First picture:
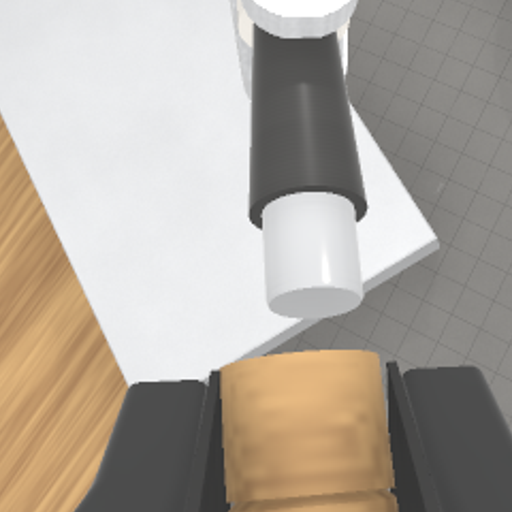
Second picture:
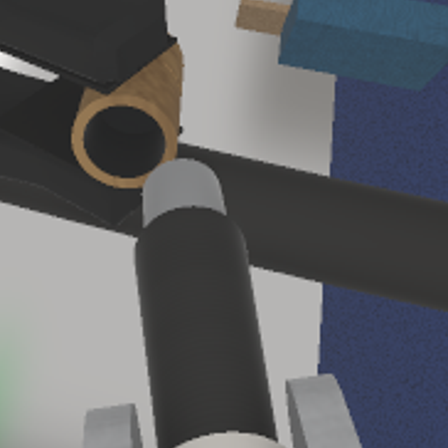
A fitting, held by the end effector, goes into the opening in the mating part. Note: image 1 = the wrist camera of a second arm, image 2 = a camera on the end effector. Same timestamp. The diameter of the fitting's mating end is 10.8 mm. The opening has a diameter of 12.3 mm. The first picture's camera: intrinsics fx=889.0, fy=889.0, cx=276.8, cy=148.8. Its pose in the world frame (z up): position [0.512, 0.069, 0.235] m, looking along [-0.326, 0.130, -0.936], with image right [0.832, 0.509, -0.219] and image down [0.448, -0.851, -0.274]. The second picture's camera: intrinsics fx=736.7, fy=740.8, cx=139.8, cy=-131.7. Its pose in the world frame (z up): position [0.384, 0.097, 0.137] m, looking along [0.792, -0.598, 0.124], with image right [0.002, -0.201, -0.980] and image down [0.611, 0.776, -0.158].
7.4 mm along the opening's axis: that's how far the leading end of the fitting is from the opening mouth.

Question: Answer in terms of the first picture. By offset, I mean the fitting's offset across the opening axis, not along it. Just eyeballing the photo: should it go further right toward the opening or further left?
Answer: It should go further left.
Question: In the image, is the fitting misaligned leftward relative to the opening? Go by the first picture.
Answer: No
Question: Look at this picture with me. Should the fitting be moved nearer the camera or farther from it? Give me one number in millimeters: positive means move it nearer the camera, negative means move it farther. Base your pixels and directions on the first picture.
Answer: +8.6 mm
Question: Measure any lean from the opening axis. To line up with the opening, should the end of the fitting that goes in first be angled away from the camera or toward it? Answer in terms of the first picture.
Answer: away
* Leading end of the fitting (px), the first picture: (315, 303)
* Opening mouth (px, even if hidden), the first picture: (298, 363)
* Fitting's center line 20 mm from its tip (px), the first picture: (303, 145)
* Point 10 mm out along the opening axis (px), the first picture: (289, 264)
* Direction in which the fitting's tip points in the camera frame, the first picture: [0.05, 0.87, -0.49]
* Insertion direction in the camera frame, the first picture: [0.09, 0.93, -0.36]
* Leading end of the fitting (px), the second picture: (181, 190)
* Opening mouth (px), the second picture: (124, 142)
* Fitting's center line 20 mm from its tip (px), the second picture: (199, 315)
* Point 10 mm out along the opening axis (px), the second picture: (115, 188)
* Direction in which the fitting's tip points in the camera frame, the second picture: [-0.05, -0.27, 0.96]
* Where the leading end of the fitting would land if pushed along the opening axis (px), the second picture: (183, 156)
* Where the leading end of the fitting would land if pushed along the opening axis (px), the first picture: (322, 372)
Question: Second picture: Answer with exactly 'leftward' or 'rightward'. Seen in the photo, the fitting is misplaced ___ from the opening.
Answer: rightward
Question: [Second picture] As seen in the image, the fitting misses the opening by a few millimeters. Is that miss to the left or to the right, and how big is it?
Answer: To the right, 8.9 mm
